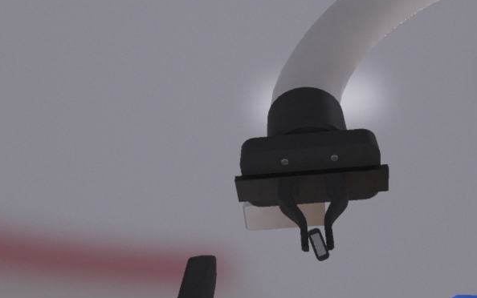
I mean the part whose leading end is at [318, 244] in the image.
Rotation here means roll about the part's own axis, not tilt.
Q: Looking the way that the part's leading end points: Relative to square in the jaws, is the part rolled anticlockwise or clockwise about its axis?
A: Clockwise
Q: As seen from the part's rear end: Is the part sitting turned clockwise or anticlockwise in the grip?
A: Clockwise
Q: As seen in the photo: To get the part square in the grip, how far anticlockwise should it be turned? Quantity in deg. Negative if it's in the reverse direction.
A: -16.6
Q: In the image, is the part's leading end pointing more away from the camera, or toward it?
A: Toward
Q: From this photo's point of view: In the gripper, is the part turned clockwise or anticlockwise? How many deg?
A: 16.6° anticlockwise
